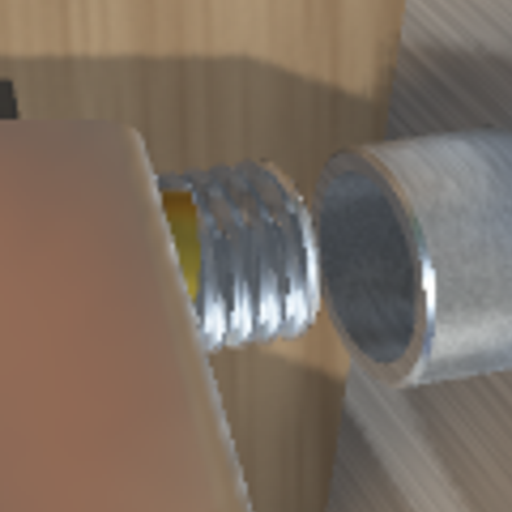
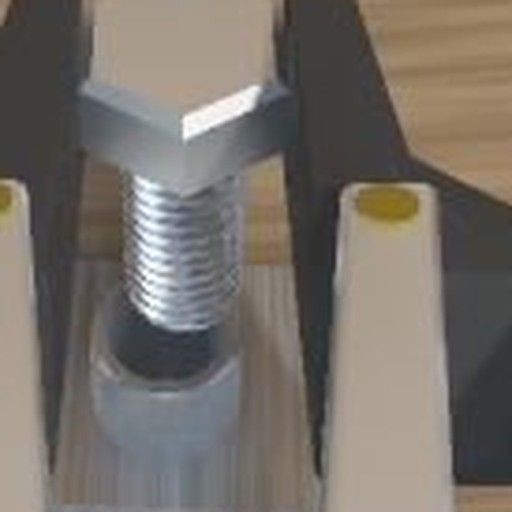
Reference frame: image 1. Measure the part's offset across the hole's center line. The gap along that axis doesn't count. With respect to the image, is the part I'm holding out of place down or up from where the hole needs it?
up
